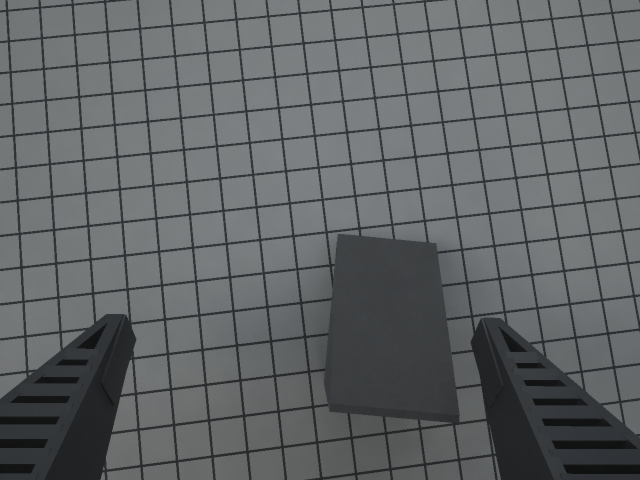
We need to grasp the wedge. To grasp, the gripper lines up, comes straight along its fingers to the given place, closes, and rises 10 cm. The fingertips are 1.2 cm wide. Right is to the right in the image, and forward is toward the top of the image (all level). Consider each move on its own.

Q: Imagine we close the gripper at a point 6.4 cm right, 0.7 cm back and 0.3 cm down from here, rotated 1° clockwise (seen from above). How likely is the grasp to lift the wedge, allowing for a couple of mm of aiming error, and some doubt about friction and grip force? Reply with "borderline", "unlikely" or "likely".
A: unlikely

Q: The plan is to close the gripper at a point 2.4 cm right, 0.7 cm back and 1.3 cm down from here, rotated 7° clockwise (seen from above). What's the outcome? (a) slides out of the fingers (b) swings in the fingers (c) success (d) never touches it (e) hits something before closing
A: c

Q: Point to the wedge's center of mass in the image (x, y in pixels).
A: (384, 337)

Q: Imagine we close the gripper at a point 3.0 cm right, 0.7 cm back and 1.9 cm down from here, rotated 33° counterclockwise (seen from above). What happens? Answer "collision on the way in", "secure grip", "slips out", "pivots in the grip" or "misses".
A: collision on the way in

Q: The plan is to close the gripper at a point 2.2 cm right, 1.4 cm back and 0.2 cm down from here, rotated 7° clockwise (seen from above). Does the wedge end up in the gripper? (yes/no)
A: yes

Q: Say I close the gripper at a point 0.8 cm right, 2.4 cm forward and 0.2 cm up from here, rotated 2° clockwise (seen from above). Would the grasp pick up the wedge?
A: No.

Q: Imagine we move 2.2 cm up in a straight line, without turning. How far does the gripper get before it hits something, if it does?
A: All the way

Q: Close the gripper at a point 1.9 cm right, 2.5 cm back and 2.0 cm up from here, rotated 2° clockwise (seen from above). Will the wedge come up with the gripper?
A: No

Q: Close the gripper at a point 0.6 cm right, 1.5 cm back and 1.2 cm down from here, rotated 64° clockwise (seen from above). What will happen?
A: It slips out as the fingers close.
